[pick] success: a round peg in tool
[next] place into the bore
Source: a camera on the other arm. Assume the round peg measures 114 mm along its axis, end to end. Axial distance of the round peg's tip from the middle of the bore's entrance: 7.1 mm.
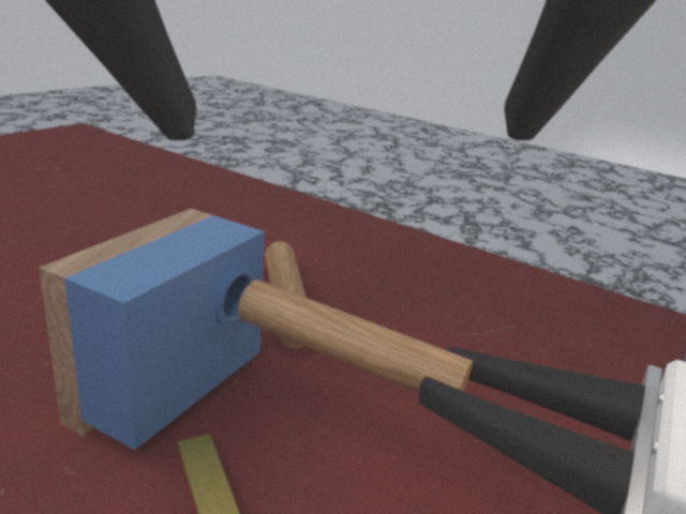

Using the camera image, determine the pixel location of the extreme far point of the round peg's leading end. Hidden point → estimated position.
(259, 303)
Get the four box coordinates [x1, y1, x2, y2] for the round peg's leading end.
[238, 279, 263, 320]
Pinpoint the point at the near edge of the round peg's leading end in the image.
(241, 296)
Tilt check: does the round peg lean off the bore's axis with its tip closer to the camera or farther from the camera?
closer
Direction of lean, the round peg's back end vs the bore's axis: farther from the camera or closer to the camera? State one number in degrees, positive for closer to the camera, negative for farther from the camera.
-4
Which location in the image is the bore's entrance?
(238, 297)
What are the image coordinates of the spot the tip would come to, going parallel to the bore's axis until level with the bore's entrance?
(239, 296)
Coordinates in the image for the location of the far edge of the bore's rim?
(249, 301)
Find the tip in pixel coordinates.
(251, 300)
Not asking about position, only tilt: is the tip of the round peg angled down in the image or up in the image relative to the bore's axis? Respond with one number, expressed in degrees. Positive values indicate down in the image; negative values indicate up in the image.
-1
